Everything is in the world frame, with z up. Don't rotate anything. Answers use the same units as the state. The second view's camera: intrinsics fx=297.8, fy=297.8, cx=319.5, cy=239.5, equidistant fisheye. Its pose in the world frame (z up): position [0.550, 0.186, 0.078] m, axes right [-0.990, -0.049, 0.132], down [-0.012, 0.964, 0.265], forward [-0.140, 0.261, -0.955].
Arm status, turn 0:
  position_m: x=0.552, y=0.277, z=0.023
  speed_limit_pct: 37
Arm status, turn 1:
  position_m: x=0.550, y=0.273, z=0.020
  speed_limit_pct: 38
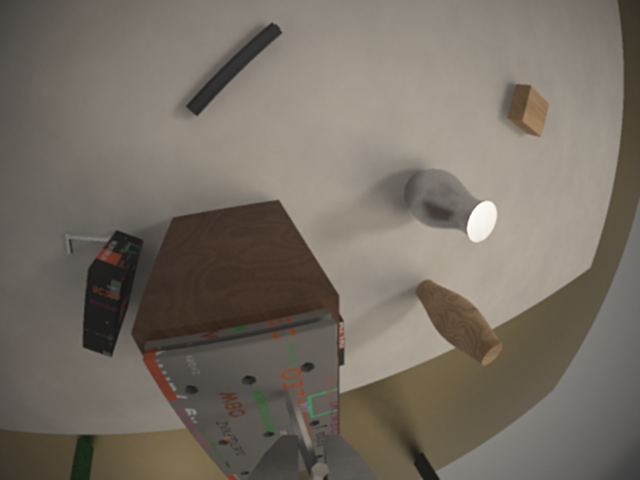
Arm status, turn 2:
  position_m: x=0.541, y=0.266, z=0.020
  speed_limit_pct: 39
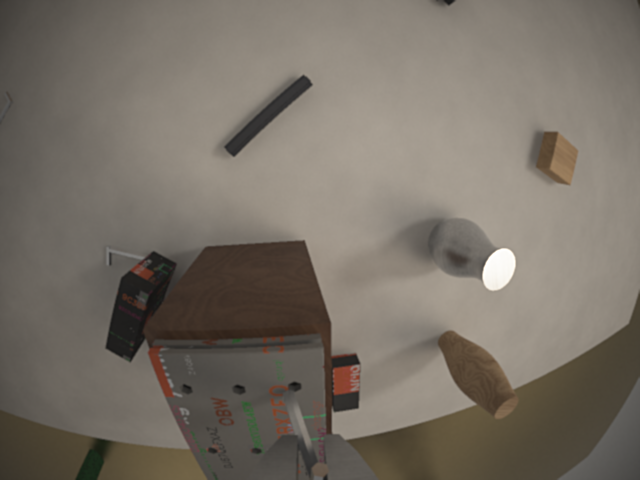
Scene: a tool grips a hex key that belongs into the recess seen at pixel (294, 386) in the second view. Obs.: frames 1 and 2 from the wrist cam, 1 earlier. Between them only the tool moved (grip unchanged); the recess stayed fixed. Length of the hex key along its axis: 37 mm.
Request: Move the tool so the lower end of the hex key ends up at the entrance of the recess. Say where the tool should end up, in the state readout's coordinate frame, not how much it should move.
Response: x=0.539, y=0.264, z=0.019

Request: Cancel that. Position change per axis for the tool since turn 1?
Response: x=-0.009, y=-0.007, z=0.000
